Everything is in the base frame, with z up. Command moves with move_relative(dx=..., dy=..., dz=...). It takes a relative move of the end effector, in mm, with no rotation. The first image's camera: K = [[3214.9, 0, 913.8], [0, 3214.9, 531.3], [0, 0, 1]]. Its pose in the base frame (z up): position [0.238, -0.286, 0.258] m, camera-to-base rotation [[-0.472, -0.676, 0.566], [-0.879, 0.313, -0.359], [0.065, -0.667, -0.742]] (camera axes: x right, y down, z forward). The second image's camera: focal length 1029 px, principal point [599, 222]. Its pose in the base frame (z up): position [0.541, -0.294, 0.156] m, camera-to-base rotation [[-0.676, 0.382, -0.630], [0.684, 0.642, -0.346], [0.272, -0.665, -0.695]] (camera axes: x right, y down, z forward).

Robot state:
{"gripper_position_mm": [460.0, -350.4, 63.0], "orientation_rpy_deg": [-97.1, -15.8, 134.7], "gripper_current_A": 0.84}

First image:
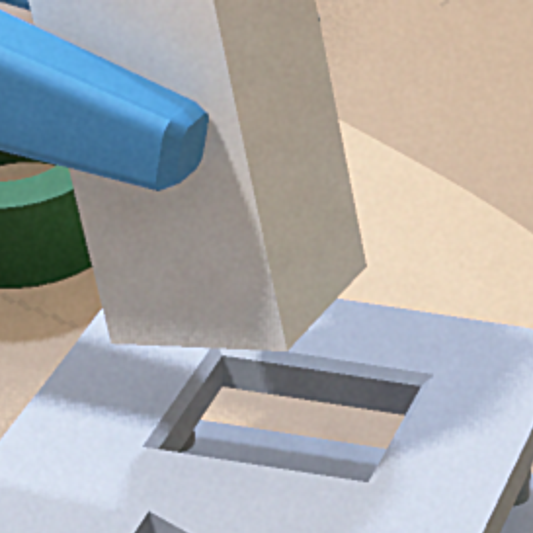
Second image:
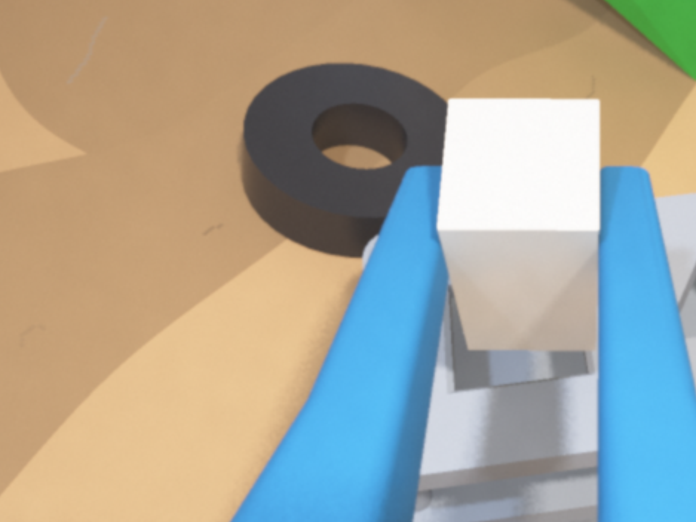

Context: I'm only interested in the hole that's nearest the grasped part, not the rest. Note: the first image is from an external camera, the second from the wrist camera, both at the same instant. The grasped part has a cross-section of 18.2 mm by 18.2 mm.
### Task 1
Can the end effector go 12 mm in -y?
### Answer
move_relative(dx=0.0, dy=-12.0, dz=0.0)
